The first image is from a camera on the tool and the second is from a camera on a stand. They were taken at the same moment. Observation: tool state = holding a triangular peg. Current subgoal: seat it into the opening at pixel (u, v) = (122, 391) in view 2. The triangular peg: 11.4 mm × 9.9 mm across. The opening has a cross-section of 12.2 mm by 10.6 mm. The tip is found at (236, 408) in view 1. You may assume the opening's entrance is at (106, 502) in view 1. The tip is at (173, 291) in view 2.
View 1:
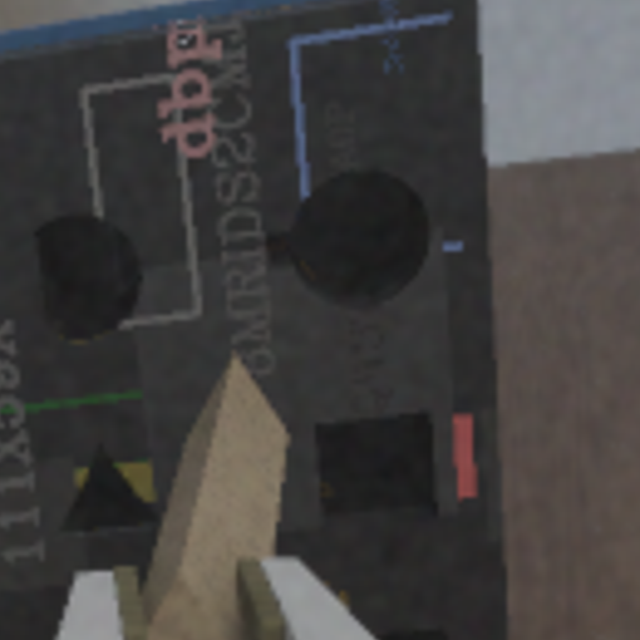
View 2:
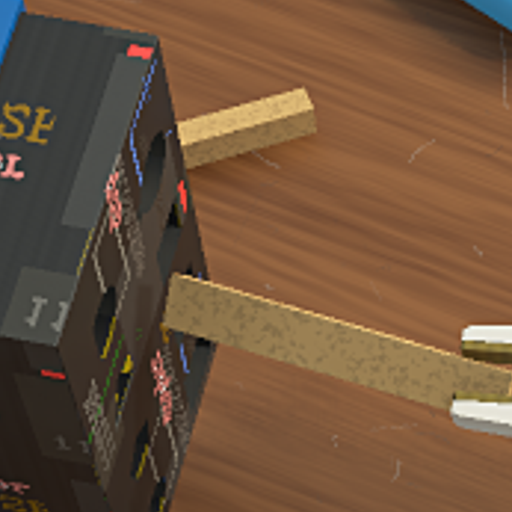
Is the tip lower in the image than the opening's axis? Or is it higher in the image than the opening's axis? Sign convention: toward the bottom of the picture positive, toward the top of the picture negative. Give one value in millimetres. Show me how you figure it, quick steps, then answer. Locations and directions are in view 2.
Tip at (173, 291), opening at (122, 391)
Gap along the axis ≈ 6.3 mm
Pushed straight in, it lands at (140, 285)
Its miss has a component of 107.6 px toward the top of the picture
Scale that way ≈ 5.44 px/mm
Offset = 107.6 / 5.44 = 19.8 mm
Final answer: -19.8
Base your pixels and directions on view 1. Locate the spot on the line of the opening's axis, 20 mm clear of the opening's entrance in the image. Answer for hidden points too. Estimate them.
(98, 554)
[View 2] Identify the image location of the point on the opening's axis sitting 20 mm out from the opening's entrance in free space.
(226, 411)
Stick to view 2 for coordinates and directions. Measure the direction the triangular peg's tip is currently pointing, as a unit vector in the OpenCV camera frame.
[-0.96, -0.26, 0.11]
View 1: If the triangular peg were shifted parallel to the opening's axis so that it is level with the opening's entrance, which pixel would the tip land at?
(235, 395)
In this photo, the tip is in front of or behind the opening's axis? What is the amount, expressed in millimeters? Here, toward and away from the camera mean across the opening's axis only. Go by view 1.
13.7 mm in front
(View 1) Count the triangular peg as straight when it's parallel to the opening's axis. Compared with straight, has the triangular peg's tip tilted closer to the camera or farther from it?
Closer to the camera.
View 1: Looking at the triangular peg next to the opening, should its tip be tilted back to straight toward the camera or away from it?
Its tip should be tilted back away from the camera.
